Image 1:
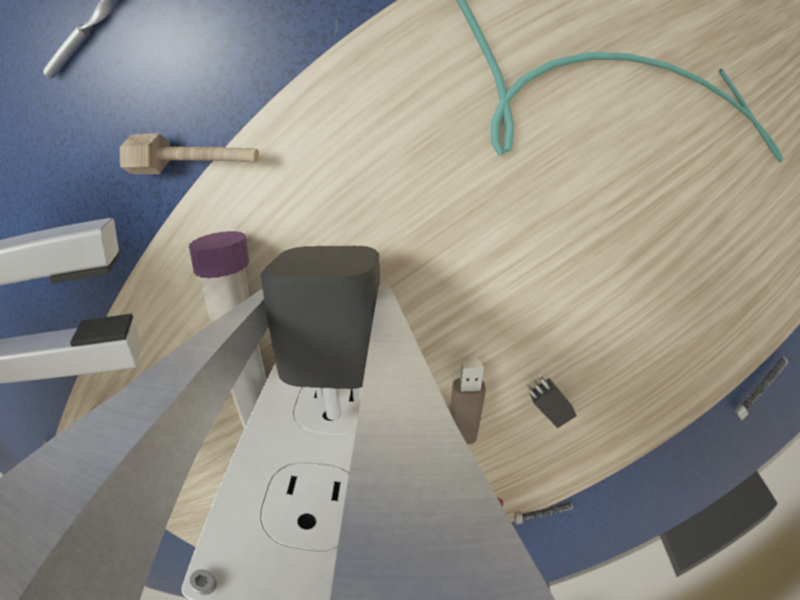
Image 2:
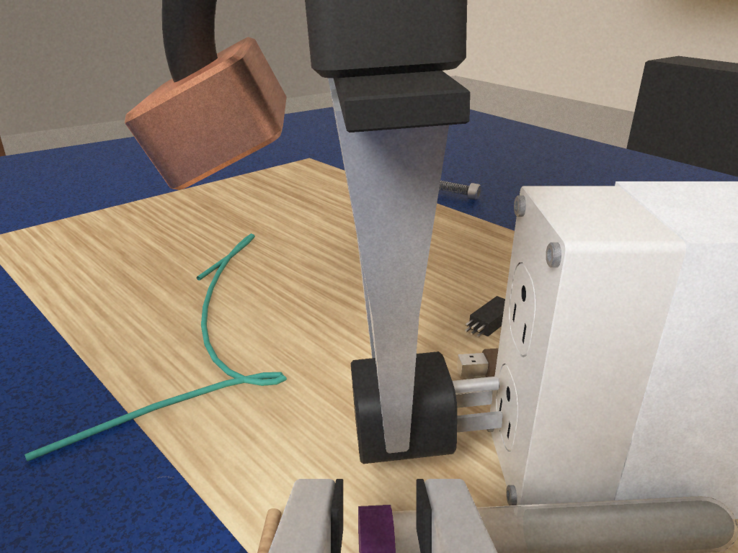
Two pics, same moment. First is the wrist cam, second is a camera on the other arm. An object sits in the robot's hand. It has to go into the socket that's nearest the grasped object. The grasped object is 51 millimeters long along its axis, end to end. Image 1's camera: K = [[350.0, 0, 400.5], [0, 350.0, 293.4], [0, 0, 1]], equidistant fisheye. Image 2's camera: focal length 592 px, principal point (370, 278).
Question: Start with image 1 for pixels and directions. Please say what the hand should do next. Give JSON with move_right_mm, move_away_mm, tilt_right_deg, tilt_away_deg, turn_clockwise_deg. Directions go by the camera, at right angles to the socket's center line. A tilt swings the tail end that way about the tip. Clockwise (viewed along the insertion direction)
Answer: {"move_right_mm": -1.5, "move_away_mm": 3.5, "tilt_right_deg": 3, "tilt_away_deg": -4, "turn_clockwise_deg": 1}

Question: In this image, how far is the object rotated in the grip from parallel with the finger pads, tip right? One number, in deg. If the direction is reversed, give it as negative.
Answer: 0
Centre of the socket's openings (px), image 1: (332, 403)
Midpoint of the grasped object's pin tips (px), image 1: (337, 404)
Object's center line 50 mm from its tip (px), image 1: (322, 261)
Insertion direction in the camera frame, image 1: [-0.07, 0.89, 0.45]
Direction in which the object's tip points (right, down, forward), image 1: [-0.01, 0.92, 0.39]
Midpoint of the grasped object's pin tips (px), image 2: (497, 396)
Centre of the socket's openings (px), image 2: (506, 406)
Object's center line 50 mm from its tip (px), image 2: (357, 411)
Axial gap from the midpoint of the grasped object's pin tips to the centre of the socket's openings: 3.0 mm
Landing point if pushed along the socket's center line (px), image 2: (505, 396)
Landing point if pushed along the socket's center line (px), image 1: (337, 410)

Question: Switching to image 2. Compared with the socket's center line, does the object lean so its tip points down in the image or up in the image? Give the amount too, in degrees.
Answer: Up, 5 deg

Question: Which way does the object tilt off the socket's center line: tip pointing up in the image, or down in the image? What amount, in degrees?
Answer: Up, 5 deg
